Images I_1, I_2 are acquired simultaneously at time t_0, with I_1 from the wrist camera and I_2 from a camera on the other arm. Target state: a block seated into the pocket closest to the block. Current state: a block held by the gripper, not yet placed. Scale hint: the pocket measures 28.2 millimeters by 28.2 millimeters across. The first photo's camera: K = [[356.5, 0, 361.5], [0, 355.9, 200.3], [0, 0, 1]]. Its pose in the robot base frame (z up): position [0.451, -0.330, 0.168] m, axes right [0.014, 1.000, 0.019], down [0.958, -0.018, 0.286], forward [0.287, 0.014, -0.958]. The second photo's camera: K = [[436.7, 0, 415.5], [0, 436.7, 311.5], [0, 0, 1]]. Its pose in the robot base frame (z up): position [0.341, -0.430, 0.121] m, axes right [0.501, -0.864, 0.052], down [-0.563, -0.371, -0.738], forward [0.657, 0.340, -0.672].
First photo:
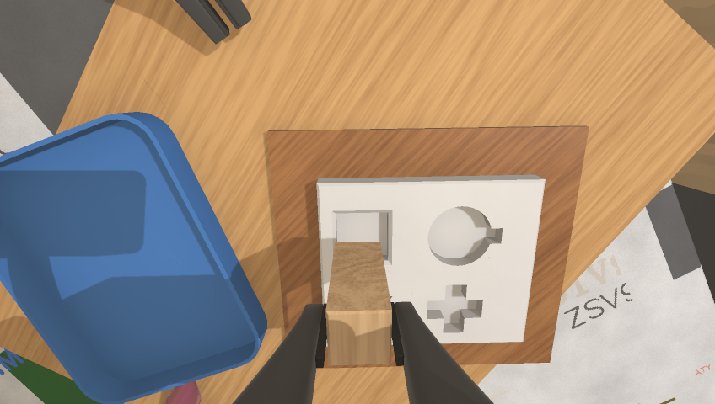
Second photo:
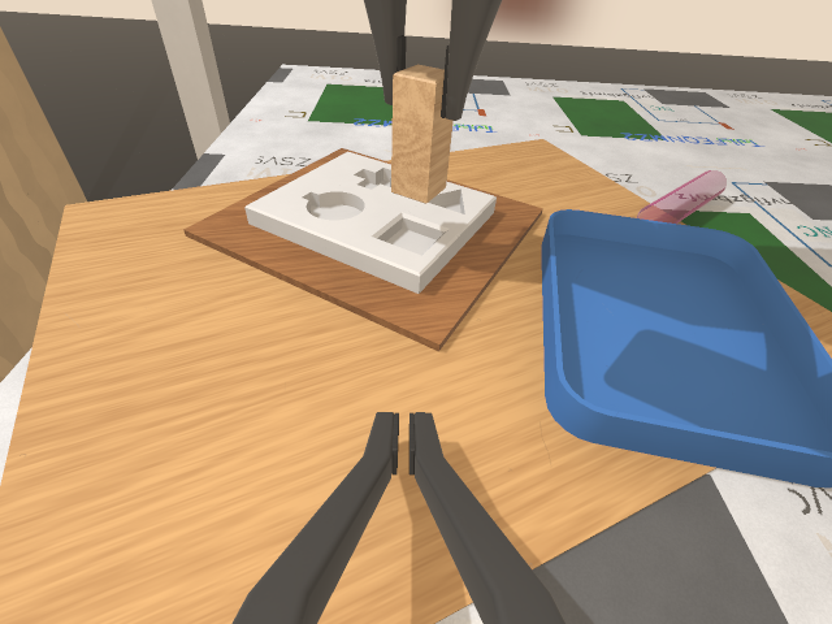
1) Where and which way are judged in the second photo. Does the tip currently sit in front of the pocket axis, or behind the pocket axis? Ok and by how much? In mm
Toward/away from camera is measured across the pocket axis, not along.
in front, 0.4 mm

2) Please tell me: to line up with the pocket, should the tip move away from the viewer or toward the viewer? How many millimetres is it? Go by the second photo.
away, 0.4 mm

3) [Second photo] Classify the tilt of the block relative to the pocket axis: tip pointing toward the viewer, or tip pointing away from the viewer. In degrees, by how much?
toward, 0.2°
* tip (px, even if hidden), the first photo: [358, 261]
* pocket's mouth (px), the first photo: [362, 238]
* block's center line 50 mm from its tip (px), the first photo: [359, 328]
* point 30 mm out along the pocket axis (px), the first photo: [363, 264]
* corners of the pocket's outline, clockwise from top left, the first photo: [335, 214], [388, 213], [388, 261], [337, 263]
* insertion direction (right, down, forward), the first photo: [-0.02, -0.29, 0.96]
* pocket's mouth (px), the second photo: [411, 232]
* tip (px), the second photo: [418, 191]
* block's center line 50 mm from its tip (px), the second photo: [425, 86]
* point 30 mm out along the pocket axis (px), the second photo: [413, 182]
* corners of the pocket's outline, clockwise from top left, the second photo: [376, 235], [402, 214], [445, 229], [420, 252]
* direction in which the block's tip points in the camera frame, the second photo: [-0.05, 0.74, 0.67]
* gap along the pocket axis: 25.4 mm
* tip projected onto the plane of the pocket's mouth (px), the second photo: [416, 233]
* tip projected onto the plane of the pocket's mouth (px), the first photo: [357, 240]

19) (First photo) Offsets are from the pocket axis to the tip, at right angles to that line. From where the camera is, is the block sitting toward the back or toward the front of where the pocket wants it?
back

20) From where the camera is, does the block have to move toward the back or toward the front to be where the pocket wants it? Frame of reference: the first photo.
front
